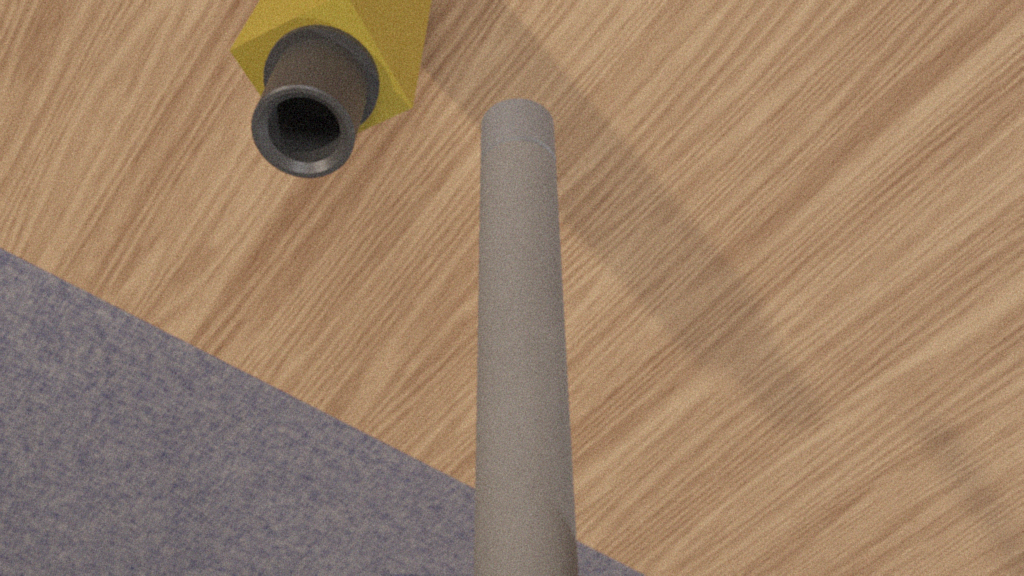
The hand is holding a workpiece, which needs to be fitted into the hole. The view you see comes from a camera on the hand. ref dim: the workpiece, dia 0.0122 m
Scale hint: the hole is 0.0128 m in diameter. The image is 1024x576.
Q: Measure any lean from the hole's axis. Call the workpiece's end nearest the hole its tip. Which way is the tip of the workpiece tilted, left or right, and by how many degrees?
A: Left, 3 degrees
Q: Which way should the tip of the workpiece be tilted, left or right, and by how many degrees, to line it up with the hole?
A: Right, 3 degrees
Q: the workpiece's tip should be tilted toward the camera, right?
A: no
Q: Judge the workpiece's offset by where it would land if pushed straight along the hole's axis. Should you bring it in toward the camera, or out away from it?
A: Out away from it
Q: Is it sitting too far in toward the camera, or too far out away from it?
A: Too far in toward the camera
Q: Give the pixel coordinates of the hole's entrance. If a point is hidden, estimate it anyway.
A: [302, 134]
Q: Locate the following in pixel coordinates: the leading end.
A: [517, 122]
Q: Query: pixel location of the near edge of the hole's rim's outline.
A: [306, 101]
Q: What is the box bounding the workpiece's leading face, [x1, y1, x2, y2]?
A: [487, 99, 547, 145]
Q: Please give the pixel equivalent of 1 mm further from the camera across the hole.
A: 5.1
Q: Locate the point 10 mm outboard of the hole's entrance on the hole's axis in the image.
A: [292, 161]
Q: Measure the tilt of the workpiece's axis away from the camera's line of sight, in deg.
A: 41
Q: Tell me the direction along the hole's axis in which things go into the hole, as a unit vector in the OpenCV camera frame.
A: [-0.01, -0.58, 0.81]
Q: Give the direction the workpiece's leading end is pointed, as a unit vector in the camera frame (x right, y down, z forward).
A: [-0.01, -0.78, 0.63]
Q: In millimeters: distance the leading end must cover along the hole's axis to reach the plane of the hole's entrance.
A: 6.2 mm
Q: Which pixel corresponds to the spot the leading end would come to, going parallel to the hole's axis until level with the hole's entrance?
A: [516, 106]
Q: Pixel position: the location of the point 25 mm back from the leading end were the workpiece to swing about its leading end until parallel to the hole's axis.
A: [519, 198]
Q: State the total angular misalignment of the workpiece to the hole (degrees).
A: 15
